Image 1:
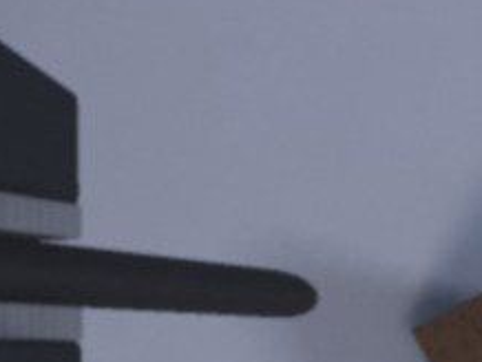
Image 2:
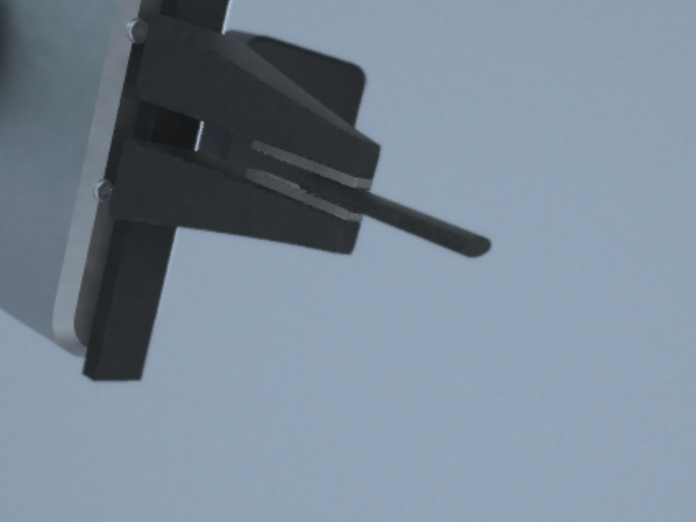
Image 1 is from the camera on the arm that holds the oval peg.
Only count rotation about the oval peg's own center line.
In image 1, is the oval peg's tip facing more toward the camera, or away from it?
Away
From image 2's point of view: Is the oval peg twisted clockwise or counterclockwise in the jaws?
Counterclockwise
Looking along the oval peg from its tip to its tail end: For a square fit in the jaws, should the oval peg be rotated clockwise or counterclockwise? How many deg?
Clockwise, 8°
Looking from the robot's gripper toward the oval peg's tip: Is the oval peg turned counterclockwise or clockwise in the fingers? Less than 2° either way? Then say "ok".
Clockwise
